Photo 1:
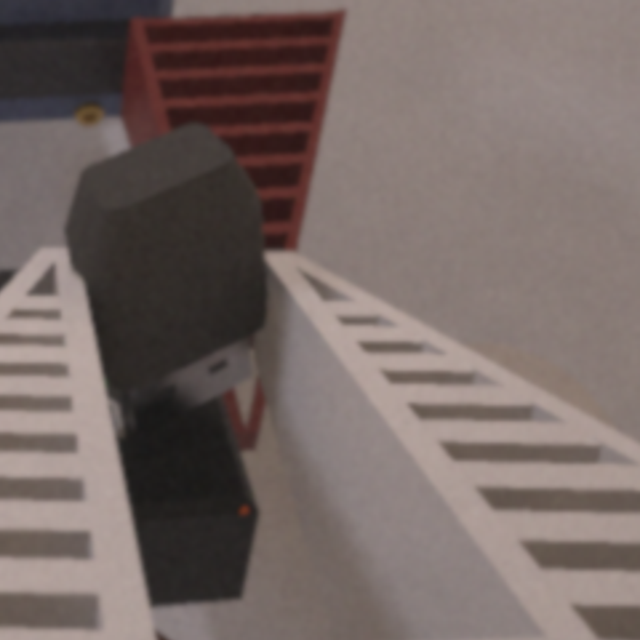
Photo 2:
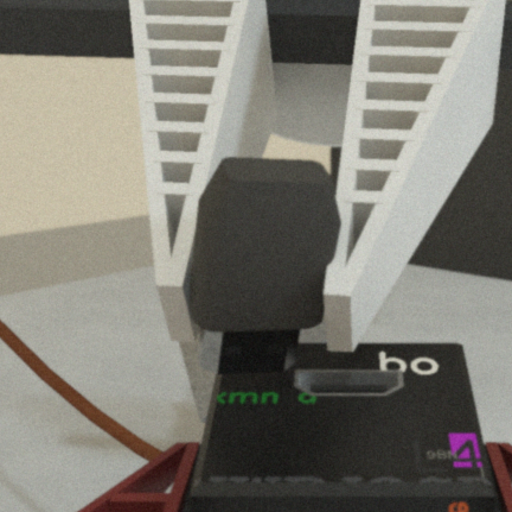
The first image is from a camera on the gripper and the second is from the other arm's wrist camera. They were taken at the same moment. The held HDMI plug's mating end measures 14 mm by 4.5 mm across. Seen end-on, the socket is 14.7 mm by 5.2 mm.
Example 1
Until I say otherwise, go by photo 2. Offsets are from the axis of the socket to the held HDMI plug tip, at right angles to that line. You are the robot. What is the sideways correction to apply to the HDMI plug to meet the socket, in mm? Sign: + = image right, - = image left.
+14.7 mm

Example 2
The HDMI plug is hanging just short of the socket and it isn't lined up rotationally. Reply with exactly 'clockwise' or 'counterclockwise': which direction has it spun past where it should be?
counterclockwise

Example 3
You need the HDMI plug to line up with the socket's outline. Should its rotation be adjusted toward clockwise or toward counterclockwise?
It should be adjusted toward clockwise.

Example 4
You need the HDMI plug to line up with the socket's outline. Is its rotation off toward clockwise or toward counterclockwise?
It's off toward counterclockwise.

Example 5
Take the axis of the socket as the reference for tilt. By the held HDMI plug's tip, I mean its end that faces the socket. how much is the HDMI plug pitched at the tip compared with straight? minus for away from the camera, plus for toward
-2°

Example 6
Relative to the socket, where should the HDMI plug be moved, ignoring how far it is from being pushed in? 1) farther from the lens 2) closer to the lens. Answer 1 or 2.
2

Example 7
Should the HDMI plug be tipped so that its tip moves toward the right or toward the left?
Its tip should move toward the right.

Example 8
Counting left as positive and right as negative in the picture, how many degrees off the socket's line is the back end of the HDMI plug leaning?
-10°

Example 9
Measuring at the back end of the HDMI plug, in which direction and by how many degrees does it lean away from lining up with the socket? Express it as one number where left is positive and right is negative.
-10°
